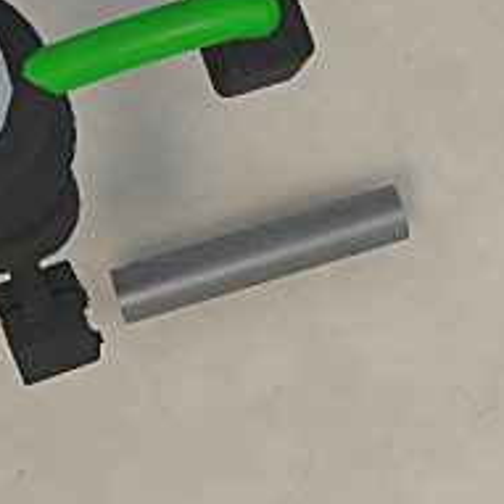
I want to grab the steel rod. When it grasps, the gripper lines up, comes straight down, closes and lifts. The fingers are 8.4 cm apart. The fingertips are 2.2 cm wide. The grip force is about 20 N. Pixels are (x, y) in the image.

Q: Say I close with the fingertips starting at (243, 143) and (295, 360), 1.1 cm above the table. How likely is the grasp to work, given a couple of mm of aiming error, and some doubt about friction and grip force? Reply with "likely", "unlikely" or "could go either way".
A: could go either way
